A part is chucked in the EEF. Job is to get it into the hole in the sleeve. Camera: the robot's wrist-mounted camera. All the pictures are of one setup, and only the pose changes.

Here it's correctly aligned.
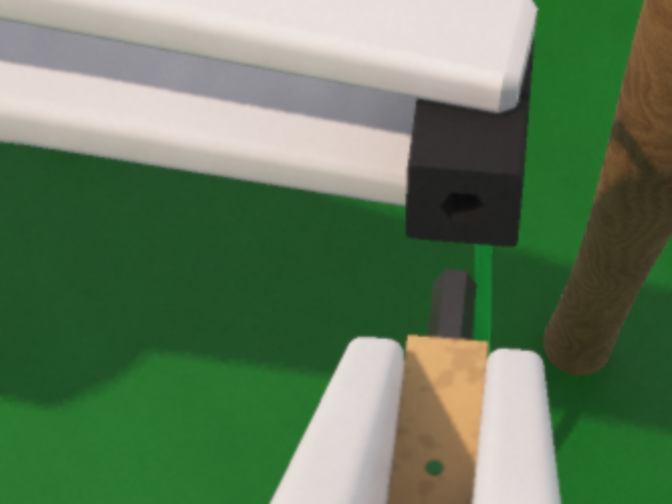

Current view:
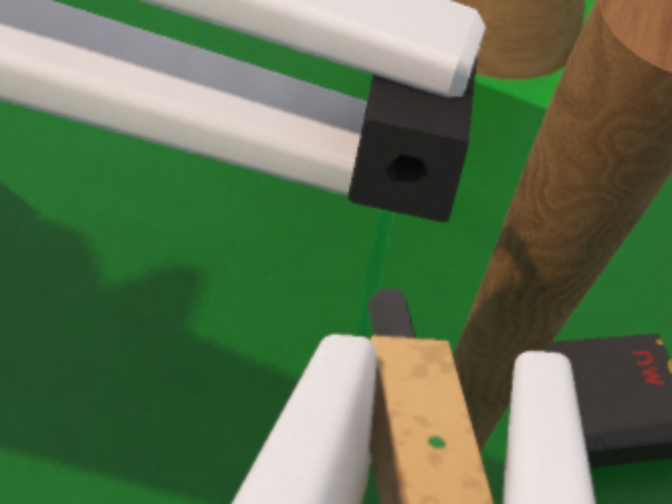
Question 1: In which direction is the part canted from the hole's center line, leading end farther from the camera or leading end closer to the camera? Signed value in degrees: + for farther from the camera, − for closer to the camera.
-1.0
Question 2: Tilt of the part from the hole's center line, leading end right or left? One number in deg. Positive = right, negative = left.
-14.0
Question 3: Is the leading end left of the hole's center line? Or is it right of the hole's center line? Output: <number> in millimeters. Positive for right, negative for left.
0.0
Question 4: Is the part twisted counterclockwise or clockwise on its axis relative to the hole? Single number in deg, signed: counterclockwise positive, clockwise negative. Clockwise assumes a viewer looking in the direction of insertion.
-1.1
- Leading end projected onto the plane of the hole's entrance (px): [407, 173]
